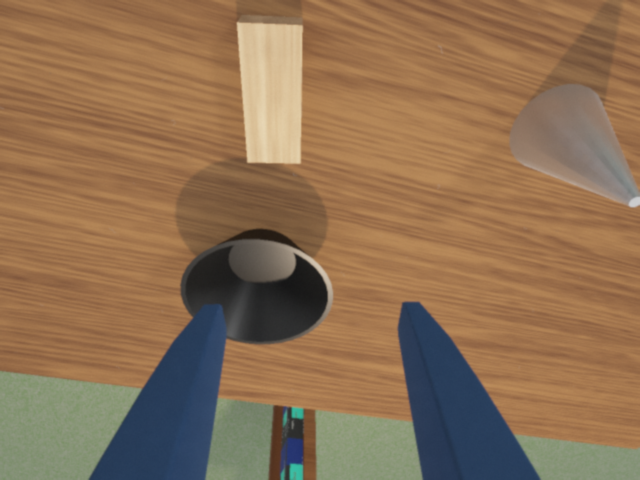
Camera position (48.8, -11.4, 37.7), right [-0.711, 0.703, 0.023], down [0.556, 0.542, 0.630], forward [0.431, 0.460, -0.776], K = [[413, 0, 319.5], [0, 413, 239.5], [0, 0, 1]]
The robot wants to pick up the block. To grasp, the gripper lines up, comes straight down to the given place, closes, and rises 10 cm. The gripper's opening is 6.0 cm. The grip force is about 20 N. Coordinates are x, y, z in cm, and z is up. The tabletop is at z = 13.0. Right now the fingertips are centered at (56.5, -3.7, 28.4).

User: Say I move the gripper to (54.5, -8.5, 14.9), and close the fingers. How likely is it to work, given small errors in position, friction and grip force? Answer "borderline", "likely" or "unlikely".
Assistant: borderline

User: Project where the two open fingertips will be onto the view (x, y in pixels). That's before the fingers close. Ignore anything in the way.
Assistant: (214, 54) and (330, 54)

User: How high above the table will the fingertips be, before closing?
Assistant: 1.9 cm

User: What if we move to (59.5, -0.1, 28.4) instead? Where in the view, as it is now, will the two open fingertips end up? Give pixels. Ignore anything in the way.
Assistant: (249, 390) and (395, 388)

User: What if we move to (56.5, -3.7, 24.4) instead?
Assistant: (239, 242) and (383, 240)

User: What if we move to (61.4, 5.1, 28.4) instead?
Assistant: (308, 446) and (430, 443)

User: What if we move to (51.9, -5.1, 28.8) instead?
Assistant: (282, 221) and (503, 219)
